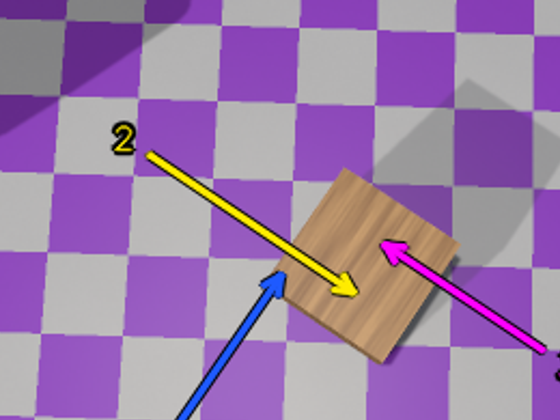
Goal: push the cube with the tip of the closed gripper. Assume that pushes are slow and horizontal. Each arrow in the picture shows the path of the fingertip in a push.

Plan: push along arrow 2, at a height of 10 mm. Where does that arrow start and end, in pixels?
From [149, 155] to [353, 292]

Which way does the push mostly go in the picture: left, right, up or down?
right

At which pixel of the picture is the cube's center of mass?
[362, 271]

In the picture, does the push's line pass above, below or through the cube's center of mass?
Below it

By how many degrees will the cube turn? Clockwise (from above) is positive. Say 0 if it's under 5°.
-42
